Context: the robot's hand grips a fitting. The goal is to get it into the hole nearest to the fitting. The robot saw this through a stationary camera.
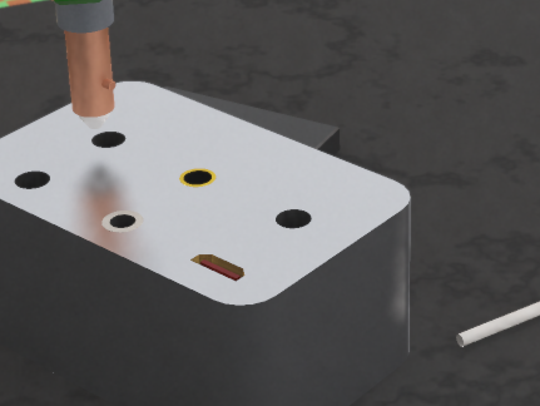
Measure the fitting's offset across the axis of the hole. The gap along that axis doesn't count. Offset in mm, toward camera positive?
3.4 mm
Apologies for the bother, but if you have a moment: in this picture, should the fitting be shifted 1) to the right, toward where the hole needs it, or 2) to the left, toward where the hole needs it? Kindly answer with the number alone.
1
